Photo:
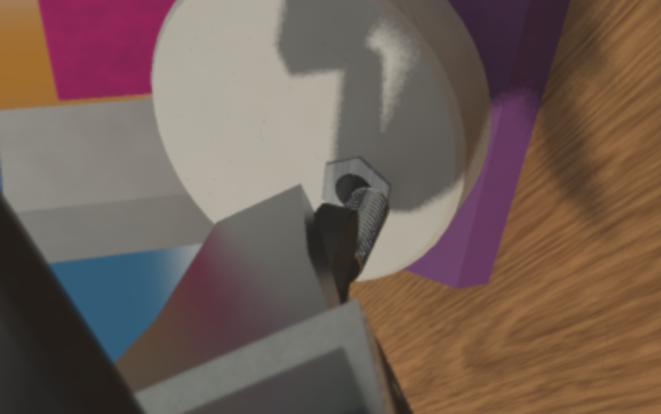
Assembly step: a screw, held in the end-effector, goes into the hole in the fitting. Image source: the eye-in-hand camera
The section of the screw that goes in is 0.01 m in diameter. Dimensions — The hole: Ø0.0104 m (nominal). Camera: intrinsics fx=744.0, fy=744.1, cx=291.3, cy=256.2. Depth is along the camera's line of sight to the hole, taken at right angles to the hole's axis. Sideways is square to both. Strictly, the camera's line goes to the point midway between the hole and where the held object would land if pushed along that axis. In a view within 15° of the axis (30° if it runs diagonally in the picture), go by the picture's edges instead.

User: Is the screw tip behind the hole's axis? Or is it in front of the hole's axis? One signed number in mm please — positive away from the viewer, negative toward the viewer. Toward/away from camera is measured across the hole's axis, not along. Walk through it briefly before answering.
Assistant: Tip at (369, 205), hole at (354, 192)
Gap along the axis ≈ 9.6 mm
Pushed straight in, it lands at (385, 186)
Its miss has a component of 25.0 px toward the viewer
Scale that way ≈ 3.31 px/mm
Offset = 25.0 / 3.31 = 7.6 mm
=> -7.6
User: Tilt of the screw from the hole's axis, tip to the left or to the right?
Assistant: Left
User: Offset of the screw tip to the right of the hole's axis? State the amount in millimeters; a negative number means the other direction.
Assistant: 4.7
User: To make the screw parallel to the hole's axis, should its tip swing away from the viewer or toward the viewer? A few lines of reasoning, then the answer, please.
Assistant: Tip at (369, 205)
20 mm back along its center line: (346, 249)
If it were straight, that would be at (331, 252)
The difference has a component of 11.1 px toward the viewer
At about 3.53 px/mm, that's 11.1 / 3.53 = 3.1 mm
Its rear end leans asin(3.1 / 20) = 9° that way, so its tip points away from the viewer
=> Toward
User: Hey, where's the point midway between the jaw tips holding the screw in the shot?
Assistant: (308, 297)
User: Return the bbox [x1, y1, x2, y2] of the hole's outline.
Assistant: [335, 173, 373, 211]
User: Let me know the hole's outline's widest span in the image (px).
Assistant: 42 px
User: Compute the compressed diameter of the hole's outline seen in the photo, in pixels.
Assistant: 33 px
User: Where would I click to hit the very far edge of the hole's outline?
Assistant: (343, 205)
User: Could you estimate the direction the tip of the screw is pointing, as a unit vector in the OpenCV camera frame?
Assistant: [0.32, -0.50, 0.80]
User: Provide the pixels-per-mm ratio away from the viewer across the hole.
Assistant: 3.2
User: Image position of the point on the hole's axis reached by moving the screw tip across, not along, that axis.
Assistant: (337, 212)
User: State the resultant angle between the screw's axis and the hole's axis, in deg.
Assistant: 11°
